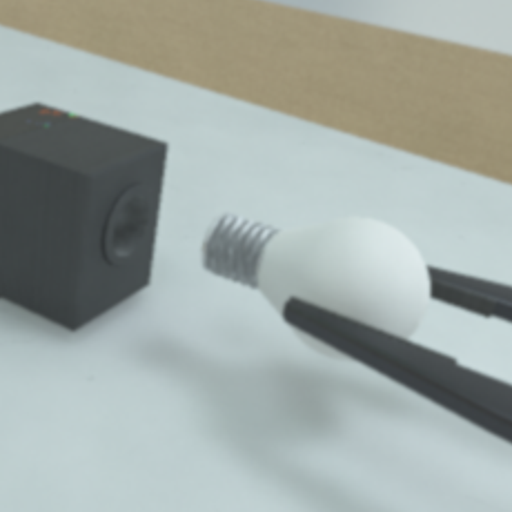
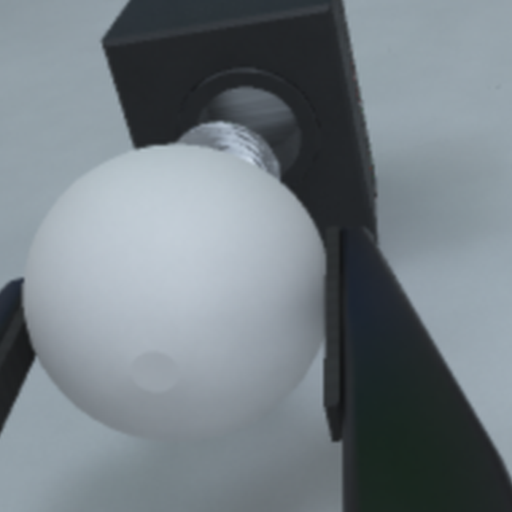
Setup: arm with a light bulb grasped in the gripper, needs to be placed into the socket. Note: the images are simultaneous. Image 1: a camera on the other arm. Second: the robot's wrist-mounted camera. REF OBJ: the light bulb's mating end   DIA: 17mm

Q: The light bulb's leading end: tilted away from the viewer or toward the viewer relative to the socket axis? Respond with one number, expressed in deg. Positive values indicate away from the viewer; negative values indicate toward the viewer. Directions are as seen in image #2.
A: 0.7
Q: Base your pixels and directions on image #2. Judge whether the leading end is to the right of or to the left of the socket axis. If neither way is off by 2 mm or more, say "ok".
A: Left
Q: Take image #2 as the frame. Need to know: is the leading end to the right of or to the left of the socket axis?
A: Left
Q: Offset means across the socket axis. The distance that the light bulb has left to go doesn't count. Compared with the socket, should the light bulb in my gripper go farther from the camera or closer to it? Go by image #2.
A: It should go farther from the camera.
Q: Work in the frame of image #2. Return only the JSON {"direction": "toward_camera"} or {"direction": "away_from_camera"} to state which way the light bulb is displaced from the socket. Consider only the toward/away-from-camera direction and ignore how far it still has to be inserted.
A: {"direction": "toward_camera"}
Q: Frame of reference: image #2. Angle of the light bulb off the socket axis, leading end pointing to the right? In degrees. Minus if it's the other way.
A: 2.3
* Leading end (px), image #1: [216, 241]
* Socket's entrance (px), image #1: [131, 226]
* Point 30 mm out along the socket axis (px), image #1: [224, 261]
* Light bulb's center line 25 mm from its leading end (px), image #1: [303, 272]
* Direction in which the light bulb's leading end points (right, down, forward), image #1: [-0.79, -0.33, 0.52]
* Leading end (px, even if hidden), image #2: [224, 173]
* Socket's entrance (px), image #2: [248, 137]
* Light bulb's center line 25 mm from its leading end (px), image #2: [199, 245]
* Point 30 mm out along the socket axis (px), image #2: [234, 210]
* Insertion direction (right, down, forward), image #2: [-0.10, -0.47, 0.87]
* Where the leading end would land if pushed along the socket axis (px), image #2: [239, 111]
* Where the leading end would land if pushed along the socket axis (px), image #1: [132, 211]
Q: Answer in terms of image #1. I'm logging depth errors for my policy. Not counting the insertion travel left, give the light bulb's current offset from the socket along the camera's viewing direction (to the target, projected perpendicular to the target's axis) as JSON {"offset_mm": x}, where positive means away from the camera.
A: {"offset_mm": -2.6}
